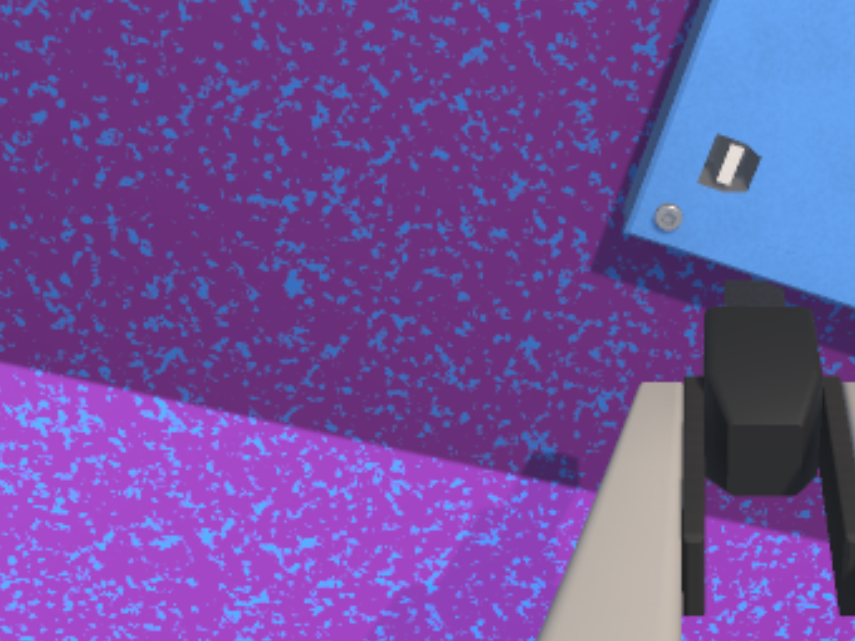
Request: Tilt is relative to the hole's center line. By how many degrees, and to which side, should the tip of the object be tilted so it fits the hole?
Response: 2° to the left
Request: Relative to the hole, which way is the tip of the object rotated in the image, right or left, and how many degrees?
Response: Right, 2 degrees
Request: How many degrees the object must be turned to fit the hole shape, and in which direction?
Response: 21° clockwise
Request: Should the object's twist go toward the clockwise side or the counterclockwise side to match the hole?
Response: clockwise
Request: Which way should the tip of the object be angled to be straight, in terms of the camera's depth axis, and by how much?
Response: Away from the camera, 2°
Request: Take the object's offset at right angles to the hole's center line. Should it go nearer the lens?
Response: Yes
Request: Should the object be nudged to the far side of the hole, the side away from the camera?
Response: No
